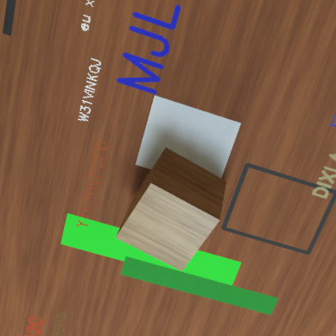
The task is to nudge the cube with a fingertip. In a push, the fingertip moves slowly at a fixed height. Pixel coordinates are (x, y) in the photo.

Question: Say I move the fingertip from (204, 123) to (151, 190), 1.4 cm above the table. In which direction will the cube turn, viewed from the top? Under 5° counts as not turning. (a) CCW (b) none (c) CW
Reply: a
